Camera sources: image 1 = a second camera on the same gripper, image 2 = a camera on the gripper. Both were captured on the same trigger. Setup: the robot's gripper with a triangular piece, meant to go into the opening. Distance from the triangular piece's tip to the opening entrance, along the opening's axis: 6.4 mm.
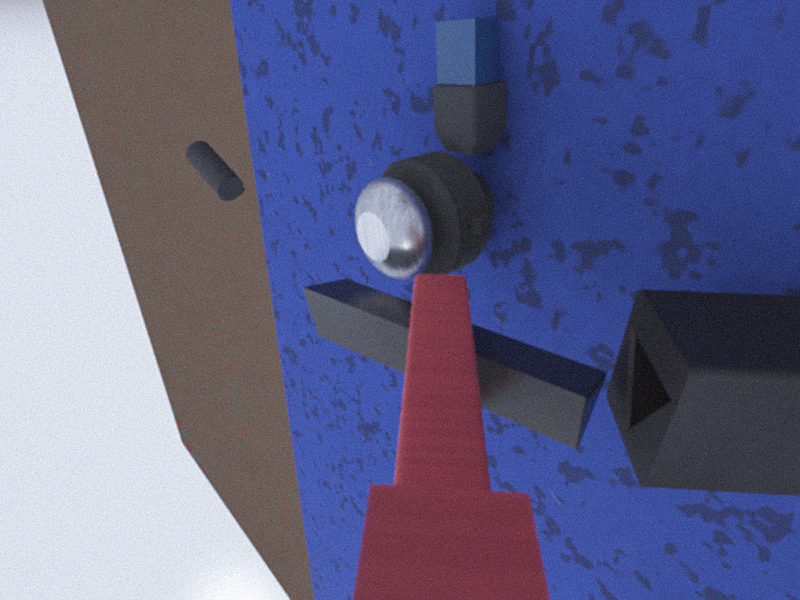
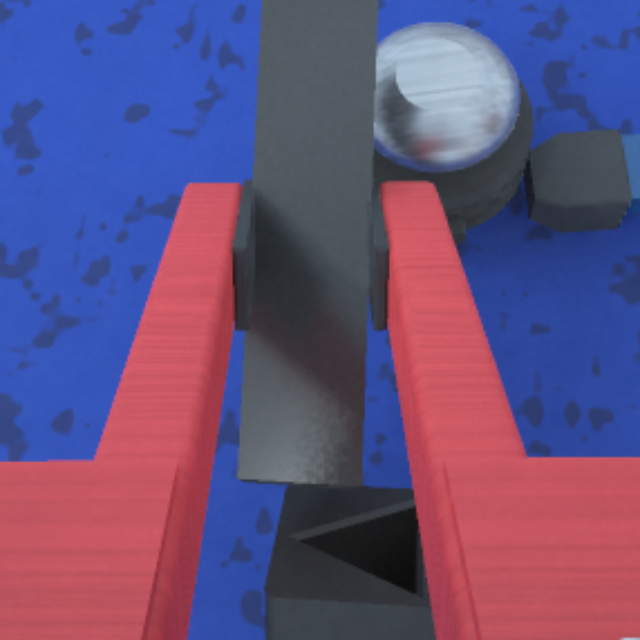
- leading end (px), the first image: [591, 407]
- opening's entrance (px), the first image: [640, 385]
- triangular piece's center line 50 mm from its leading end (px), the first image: [405, 333]
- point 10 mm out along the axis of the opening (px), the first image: [590, 383]
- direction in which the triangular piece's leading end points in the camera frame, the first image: [0.83, 0.30, -0.47]
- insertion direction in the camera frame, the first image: [1.00, 0.04, -0.05]
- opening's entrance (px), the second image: [377, 540]
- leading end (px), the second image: [309, 483]
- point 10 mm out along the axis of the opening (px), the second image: [379, 485]
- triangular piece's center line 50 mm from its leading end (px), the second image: [322, 165]
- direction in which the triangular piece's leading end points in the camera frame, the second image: [-0.04, 0.99, -0.15]
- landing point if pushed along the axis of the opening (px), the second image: [309, 518]
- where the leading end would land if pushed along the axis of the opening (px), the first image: [621, 408]
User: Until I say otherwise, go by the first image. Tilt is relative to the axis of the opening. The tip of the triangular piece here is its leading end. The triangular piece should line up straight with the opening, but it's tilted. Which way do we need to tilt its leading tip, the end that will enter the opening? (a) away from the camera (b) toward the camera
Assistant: a
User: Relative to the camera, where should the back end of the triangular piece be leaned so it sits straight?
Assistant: Toward the camera
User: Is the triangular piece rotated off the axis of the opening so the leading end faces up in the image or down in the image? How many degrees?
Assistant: down, 19°
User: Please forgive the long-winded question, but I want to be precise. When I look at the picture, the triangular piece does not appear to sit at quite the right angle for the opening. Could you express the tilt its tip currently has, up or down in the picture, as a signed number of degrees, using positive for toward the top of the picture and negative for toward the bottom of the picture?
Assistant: -19°
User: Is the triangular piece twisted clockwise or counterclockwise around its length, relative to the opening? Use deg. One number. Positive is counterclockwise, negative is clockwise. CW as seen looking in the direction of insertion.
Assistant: 18
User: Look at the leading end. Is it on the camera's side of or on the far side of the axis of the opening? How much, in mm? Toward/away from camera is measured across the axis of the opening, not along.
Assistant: far side, 11 mm
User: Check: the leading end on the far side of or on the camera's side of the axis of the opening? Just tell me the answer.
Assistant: far side
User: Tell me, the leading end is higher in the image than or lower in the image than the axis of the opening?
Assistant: lower
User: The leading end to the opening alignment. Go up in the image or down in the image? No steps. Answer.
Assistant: up
